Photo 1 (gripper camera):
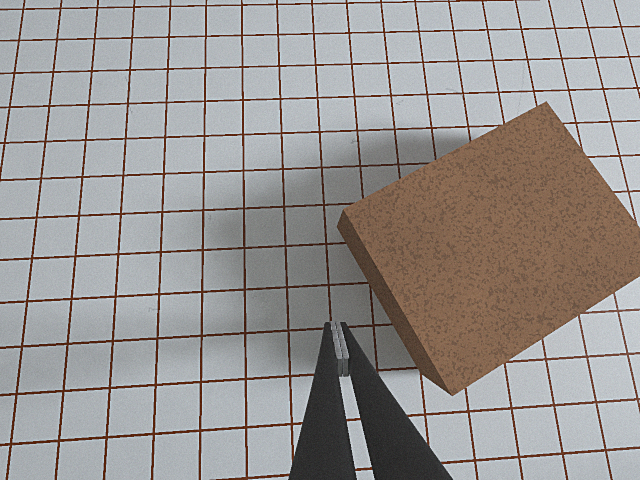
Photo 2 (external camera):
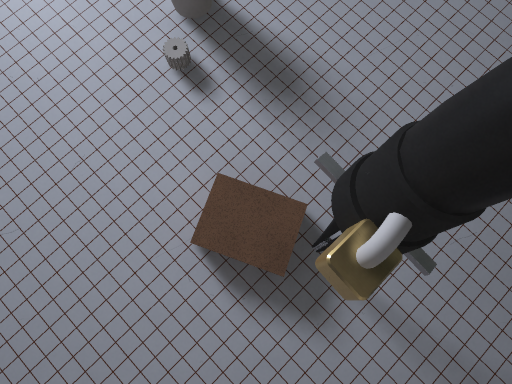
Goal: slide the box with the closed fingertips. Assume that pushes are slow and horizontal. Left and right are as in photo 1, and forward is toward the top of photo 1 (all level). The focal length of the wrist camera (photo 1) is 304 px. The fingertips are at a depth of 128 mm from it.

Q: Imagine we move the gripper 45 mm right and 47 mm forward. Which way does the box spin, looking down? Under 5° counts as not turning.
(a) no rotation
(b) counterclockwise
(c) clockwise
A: c
